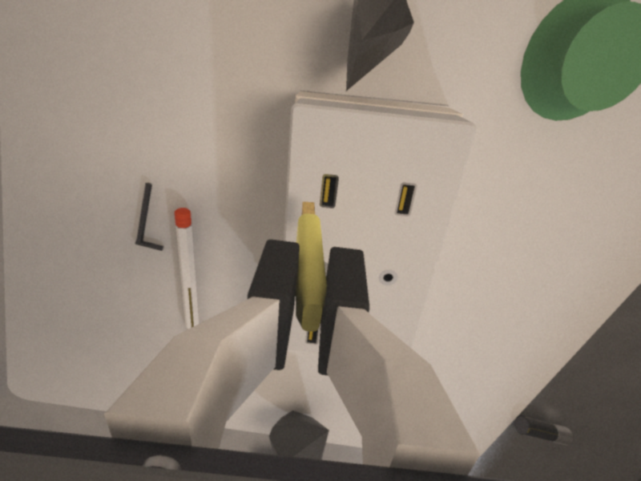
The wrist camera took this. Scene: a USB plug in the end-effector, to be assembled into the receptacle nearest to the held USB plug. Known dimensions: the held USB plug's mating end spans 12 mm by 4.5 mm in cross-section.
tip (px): (307, 215)
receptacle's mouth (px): (329, 191)
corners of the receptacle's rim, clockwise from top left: (324, 175), (337, 177), (333, 206), (321, 205)
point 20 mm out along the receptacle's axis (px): (327, 211)
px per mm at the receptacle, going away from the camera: 2.4
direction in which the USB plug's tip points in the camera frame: [-0.05, -0.57, 0.82]
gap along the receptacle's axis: 10 mm
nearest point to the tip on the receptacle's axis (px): (328, 200)
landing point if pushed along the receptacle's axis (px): (308, 205)
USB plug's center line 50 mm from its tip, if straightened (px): (292, 293)

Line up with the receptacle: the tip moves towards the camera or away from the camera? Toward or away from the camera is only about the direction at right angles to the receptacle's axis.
towards

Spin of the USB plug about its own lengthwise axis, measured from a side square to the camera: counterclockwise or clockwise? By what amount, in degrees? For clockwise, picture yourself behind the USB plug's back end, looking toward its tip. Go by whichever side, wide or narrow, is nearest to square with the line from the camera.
clockwise, 7 degrees

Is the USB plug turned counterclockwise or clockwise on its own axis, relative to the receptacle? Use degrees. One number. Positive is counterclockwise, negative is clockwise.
-1

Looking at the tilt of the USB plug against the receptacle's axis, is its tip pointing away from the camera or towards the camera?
towards

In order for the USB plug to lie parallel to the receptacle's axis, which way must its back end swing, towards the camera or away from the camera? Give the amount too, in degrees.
towards, 6 degrees
